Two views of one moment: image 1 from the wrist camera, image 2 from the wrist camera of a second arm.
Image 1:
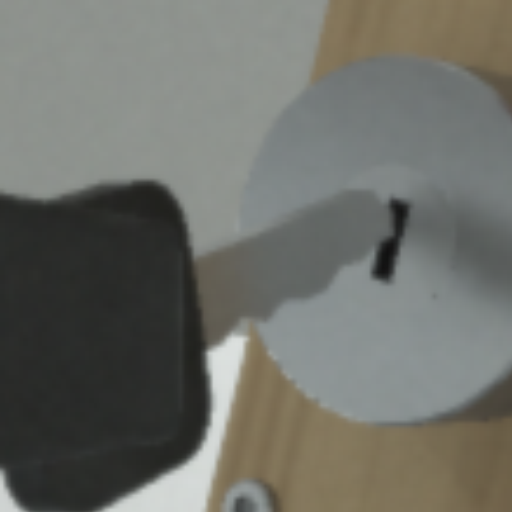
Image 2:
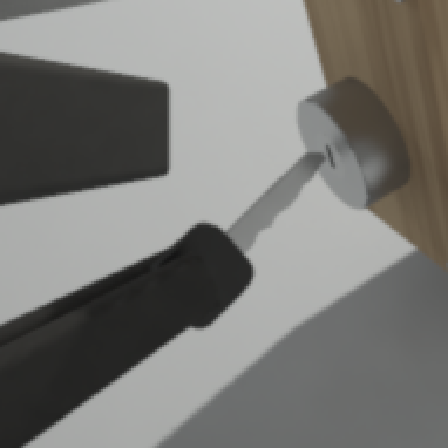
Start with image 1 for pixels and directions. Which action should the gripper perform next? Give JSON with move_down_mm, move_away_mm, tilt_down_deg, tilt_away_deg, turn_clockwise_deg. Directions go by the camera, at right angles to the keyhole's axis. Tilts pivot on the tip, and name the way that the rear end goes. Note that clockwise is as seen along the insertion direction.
{"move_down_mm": 1.4, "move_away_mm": 0.3, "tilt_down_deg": -14, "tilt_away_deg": 7, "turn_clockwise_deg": 16}
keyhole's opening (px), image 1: [390, 240]
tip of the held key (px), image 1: [381, 223]
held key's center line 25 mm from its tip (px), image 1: [226, 290]
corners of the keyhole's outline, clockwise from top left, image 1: [390, 196], [411, 203], [391, 284], [370, 277]
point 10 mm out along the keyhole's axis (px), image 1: [321, 235]
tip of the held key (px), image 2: [322, 155]
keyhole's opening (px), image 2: [330, 156]
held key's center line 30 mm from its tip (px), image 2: [236, 241]
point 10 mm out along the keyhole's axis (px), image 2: [296, 174]
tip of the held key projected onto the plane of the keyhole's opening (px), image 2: [329, 151]
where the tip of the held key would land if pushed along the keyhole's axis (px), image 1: [394, 224]
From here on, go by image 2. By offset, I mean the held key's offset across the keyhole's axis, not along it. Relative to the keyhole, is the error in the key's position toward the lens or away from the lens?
Toward the lens
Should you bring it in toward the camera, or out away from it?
Out away from it
